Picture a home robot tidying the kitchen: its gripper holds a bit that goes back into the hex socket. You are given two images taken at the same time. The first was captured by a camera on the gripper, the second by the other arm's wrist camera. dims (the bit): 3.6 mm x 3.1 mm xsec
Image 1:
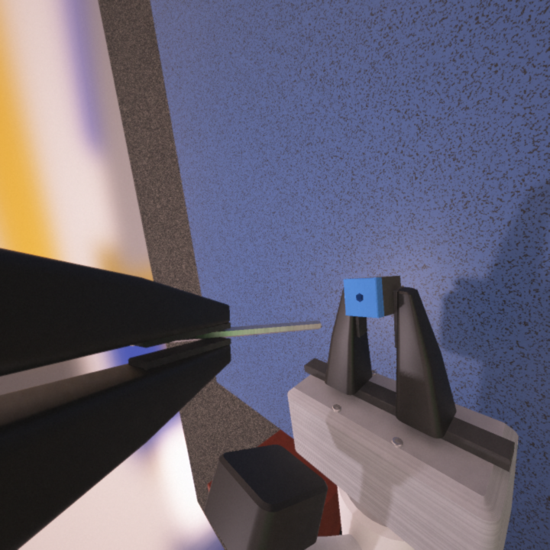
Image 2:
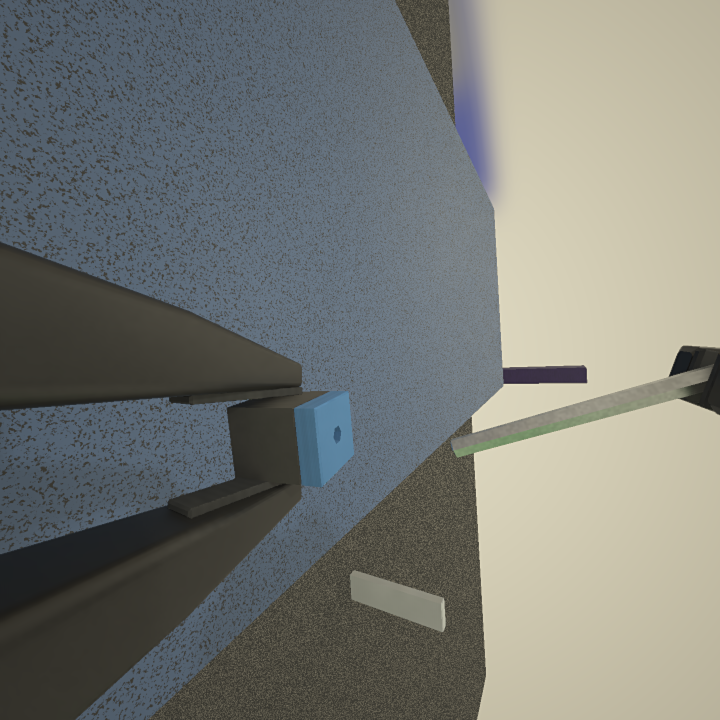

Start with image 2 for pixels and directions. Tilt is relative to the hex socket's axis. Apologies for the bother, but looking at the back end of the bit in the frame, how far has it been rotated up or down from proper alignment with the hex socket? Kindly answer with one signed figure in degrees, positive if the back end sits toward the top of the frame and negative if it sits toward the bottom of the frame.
+17.7°
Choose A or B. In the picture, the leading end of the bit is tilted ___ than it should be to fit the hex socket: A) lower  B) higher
A
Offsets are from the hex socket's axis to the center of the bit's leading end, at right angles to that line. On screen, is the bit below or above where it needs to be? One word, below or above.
below
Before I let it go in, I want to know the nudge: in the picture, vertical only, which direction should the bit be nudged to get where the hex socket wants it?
Up
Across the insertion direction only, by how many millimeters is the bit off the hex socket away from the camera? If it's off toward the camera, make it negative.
-8.2 mm
